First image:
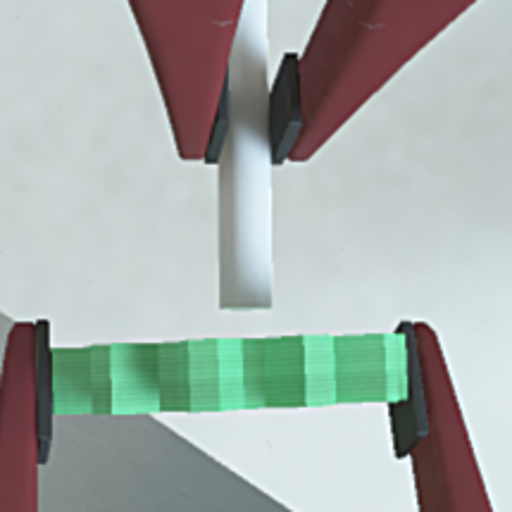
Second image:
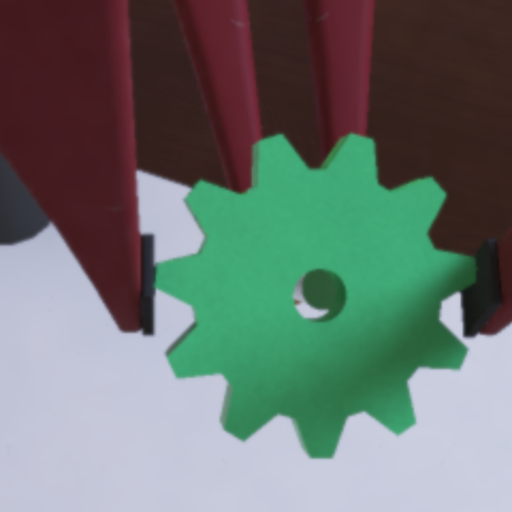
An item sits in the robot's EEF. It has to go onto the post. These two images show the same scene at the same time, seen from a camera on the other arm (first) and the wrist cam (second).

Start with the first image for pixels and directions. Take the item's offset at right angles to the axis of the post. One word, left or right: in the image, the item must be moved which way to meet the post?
right

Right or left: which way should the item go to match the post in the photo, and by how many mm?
Right, 2.3 mm

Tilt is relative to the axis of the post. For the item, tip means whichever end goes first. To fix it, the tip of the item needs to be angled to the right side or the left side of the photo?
It needs to be angled to the right side.

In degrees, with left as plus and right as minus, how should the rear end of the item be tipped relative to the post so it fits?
+2°
